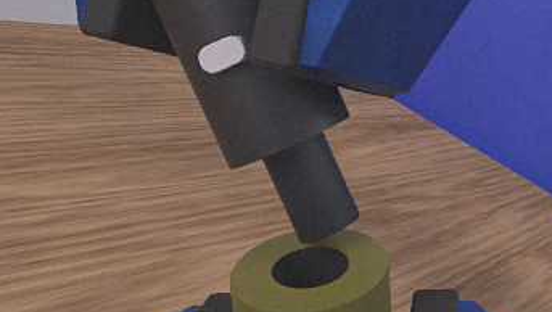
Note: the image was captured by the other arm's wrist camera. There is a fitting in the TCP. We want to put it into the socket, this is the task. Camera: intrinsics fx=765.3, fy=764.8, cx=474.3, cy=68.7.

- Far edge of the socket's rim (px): [309, 247]
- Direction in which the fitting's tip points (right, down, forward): [0.40, 0.92, 0.07]
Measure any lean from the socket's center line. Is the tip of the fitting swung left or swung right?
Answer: It's swung right.
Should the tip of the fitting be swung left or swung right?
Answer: It should be swung left.
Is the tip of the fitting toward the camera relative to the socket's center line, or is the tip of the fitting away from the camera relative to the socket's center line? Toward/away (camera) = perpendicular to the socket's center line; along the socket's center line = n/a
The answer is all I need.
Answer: Away
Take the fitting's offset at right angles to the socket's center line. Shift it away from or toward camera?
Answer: Toward
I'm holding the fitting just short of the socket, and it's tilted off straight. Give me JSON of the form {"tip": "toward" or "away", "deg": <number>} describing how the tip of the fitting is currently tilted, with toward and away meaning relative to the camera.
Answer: {"tip": "toward", "deg": 18}
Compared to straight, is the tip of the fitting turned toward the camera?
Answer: Yes
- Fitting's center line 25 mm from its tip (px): [232, 11]
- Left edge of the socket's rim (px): [271, 272]
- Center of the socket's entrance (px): [310, 266]
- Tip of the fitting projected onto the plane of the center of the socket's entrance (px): [332, 245]
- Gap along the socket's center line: 2 mm
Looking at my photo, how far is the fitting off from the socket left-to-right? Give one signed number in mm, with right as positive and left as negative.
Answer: +2 mm
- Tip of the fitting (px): [330, 229]
